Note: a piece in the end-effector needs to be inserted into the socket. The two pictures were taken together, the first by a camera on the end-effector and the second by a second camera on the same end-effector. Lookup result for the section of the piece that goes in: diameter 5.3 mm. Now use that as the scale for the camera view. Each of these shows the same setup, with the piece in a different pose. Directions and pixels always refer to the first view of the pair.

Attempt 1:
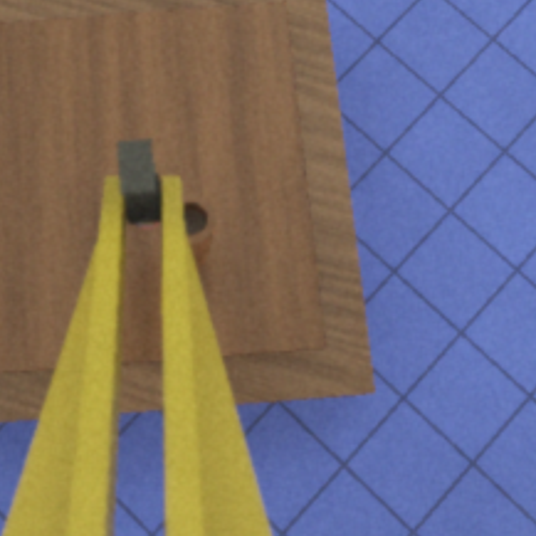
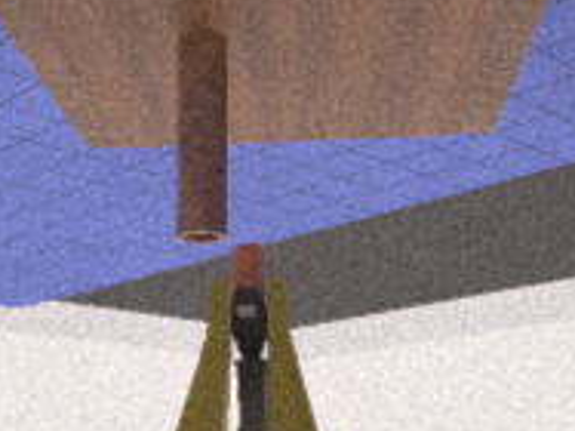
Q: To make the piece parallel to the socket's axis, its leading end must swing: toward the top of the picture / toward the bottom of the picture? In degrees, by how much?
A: Up, 1°

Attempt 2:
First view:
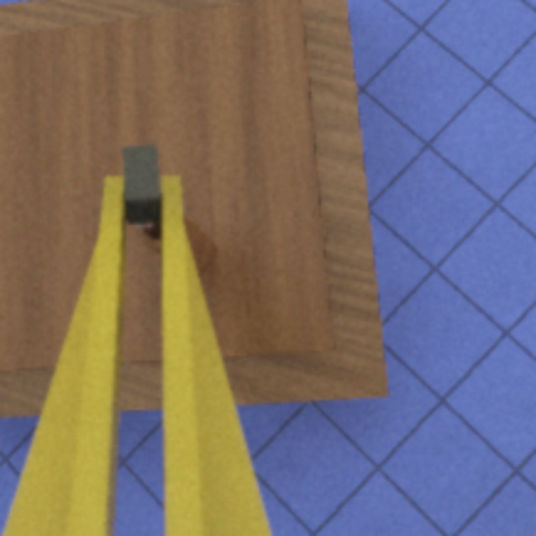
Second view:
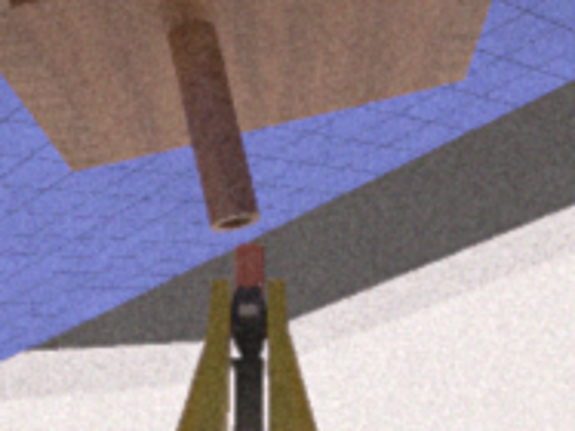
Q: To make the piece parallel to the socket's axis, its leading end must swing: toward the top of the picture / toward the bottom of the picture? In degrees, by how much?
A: 0°

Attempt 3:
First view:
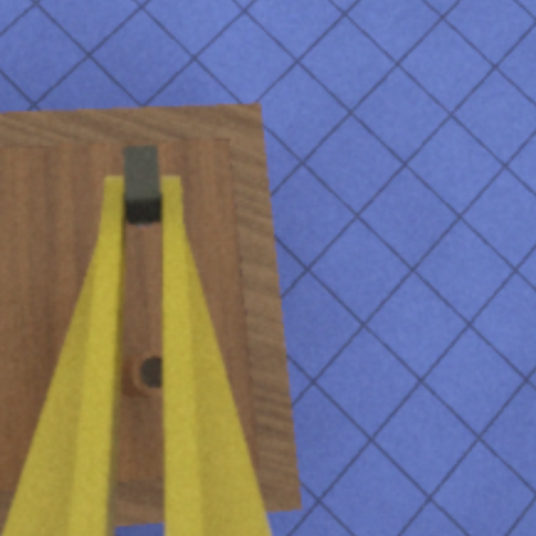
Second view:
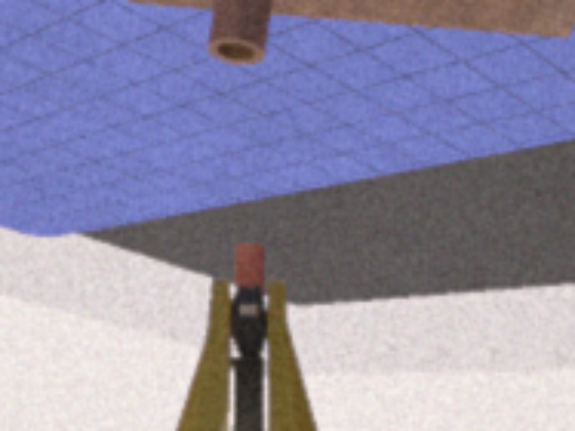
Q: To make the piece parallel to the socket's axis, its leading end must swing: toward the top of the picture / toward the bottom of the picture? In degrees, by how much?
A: 0°

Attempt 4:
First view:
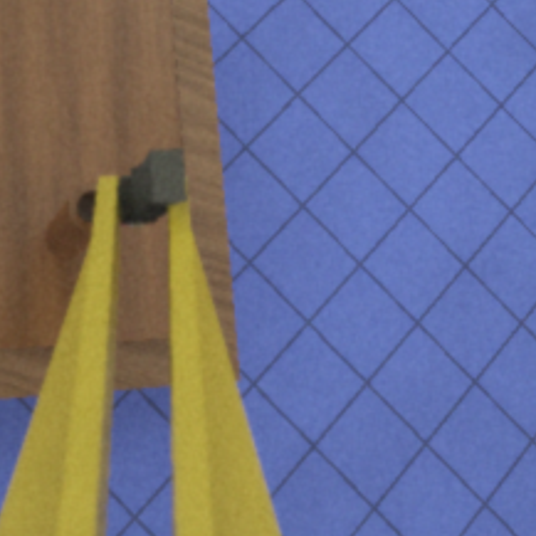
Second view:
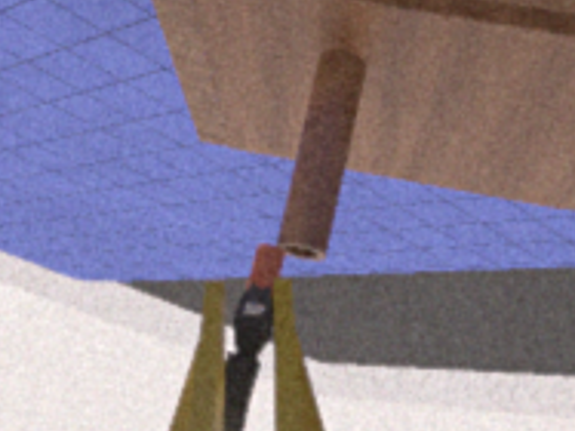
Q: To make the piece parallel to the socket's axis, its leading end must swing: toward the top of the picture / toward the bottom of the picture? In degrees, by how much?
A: 0°
